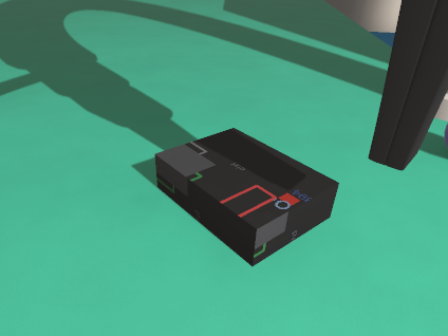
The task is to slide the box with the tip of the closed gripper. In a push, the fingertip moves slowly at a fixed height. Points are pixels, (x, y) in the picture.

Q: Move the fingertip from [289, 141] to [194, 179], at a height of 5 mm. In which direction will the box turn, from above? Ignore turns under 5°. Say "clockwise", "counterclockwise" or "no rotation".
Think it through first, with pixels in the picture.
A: In the picture, it goes mostly left.
The center of mass is at [241, 185]. Projected to the push's height, it's at [240, 193].
The push's line passes above the center of mass.
Pushing left, above the center of mass, turns it counterclockwise.
Answer: counterclockwise
